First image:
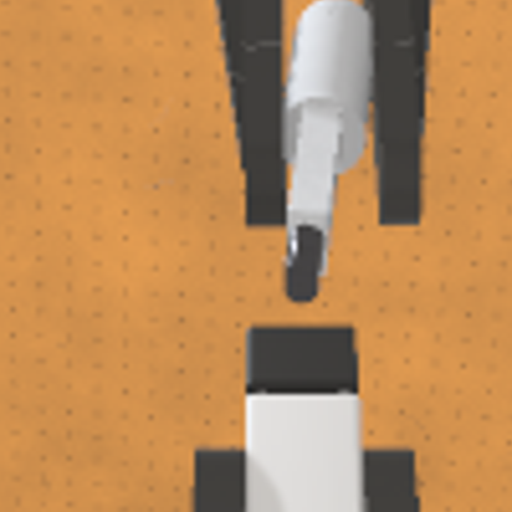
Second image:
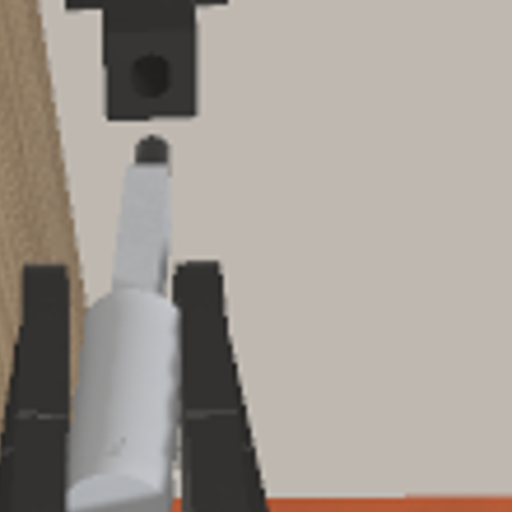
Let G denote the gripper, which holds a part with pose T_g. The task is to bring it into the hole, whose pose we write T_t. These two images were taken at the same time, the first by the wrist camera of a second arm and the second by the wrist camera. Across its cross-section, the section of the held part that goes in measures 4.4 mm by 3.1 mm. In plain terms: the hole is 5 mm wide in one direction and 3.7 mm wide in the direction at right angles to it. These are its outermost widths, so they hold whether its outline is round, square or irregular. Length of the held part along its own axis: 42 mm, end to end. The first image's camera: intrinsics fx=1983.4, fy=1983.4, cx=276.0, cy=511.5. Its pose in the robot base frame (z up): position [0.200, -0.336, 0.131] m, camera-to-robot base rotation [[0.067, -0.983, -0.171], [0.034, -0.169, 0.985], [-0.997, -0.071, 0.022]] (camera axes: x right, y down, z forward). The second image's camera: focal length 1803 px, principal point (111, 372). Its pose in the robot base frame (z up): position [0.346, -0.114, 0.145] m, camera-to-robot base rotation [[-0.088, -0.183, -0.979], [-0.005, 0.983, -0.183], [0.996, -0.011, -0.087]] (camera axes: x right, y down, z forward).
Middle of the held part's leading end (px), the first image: (300, 284)
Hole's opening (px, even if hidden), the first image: (300, 372)
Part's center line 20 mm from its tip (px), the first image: (318, 154)
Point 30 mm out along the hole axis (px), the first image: (296, 162)
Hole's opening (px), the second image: (150, 76)
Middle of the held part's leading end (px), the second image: (153, 154)
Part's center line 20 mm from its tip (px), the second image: (137, 306)
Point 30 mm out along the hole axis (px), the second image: (162, 289)
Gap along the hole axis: 12 mm
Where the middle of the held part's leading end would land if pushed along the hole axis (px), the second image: (149, 77)
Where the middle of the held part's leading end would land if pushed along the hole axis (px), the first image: (302, 373)

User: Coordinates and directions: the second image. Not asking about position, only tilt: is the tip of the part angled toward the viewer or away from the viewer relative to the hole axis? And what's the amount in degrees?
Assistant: Toward, 1°

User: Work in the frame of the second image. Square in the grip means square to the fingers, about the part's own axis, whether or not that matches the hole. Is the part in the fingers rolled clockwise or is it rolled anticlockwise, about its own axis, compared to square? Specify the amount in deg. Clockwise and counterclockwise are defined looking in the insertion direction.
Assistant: Hard to tell from this view: somewhere between 7° clockwise and 22° anticlockwise. A closer look or another angle would help.

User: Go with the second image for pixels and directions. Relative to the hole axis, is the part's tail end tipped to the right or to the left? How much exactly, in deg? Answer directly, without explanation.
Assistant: Left, 6°

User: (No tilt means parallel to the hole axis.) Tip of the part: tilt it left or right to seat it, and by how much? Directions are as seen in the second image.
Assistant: Left by 6°

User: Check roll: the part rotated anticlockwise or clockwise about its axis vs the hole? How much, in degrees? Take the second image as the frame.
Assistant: Can't tell exactly from this view: somewhere between 5° clockwise and 24° anticlockwise. A closer look or another angle would help.

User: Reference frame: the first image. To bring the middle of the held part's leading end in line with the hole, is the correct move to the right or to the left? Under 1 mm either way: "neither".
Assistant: neither

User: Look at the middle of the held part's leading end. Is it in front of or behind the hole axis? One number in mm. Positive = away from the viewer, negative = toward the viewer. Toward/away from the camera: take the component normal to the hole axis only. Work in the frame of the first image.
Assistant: 0
